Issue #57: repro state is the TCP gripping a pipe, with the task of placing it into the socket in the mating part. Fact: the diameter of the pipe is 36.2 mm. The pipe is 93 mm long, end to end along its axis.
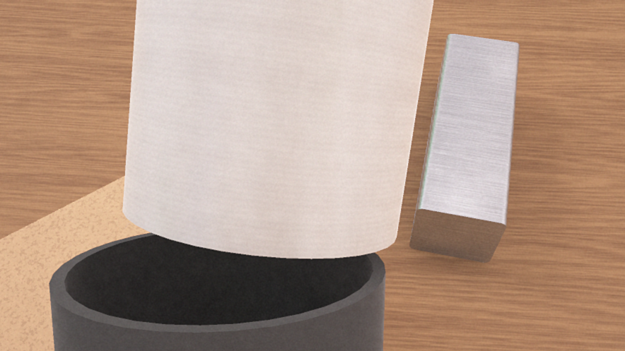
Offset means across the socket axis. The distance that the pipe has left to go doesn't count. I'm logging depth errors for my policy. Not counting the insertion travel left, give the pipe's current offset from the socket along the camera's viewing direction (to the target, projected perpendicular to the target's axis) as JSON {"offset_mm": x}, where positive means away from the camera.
{"offset_mm": 6}

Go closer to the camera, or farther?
Closer.

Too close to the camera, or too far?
Too far.

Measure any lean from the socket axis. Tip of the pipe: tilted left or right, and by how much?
Left by 7°

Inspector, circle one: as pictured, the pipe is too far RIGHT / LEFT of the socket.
Right
